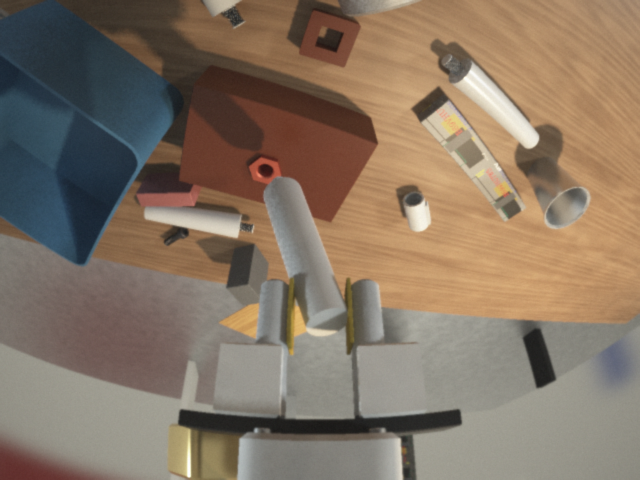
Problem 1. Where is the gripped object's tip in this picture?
[278, 183]

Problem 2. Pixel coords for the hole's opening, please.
[265, 171]

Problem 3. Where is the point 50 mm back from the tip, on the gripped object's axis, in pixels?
[295, 231]

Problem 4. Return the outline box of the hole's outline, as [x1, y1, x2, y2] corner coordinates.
[257, 164, 273, 177]

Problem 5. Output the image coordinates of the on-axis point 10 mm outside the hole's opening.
[263, 180]

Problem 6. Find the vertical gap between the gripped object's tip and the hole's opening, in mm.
21.5 mm

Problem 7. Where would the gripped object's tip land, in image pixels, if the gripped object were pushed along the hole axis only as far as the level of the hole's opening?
[281, 163]

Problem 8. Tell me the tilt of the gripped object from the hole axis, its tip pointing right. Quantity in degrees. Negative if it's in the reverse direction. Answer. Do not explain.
-13

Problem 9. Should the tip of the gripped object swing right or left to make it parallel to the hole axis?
Right

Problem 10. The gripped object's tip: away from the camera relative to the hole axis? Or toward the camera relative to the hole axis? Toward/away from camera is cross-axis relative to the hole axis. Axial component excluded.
Toward

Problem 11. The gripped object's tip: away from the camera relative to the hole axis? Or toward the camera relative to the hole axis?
Toward

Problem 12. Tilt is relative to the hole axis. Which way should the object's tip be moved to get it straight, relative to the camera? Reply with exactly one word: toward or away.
toward
